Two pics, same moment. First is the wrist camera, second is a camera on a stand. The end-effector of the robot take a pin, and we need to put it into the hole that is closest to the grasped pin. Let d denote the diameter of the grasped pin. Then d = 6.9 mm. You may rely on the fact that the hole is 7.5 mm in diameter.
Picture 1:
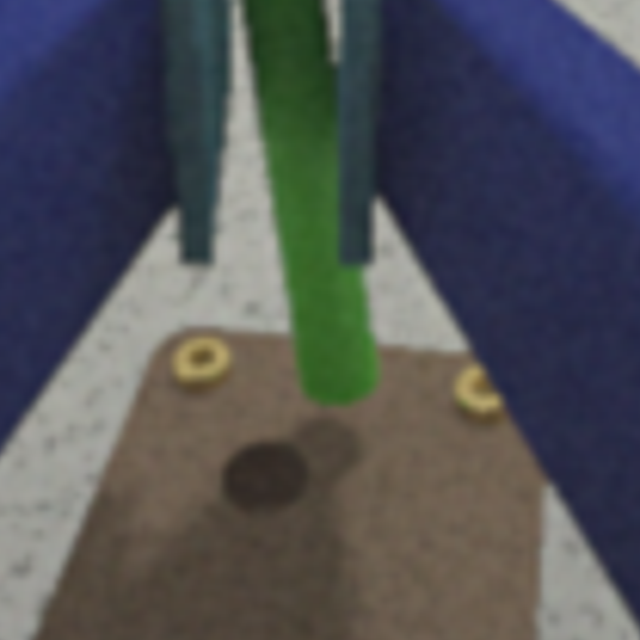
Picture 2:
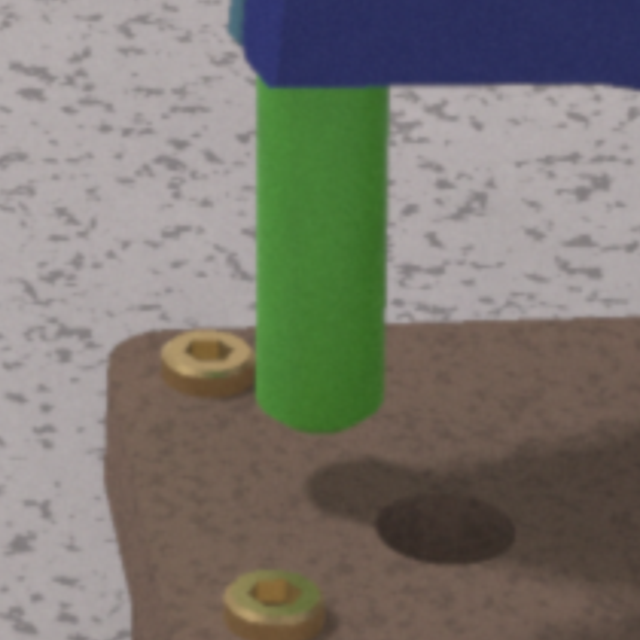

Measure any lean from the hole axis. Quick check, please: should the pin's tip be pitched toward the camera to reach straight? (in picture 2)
Yes
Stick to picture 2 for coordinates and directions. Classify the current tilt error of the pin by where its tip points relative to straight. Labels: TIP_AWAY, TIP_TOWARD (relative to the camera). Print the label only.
TIP_AWAY
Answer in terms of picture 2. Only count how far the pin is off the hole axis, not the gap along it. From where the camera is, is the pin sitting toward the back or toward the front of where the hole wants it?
back
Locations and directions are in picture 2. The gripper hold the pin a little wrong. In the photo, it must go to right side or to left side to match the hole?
Right side
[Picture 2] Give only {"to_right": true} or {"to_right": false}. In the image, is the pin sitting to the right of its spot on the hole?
{"to_right": false}
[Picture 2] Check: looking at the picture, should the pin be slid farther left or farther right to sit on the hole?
Farther right
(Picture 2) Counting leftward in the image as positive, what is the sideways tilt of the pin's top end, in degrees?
2.2°
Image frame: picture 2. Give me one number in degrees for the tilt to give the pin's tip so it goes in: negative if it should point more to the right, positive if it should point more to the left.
+2.2°
